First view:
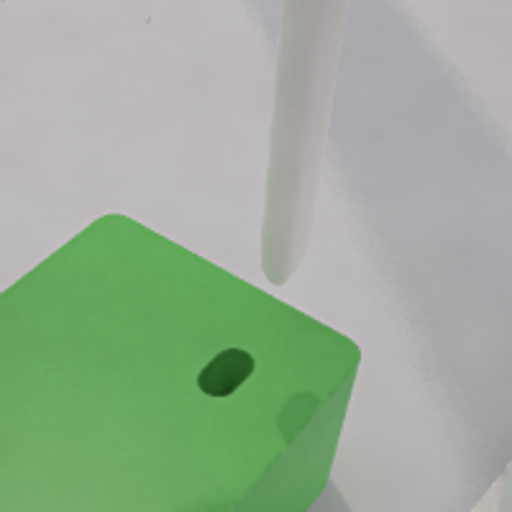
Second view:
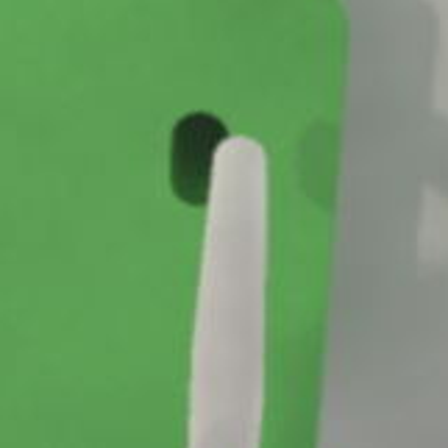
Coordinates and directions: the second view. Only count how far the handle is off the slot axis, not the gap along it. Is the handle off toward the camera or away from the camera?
toward the camera
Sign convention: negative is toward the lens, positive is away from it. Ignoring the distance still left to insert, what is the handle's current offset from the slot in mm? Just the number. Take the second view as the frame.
-6.3
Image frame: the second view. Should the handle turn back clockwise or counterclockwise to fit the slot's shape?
clockwise
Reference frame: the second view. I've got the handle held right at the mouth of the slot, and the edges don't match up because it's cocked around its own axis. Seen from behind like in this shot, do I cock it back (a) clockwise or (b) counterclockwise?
a
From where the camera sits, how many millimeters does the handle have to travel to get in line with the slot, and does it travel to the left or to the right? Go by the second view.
4.9 mm, to the left
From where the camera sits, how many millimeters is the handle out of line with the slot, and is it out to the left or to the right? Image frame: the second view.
4.9 mm, to the right
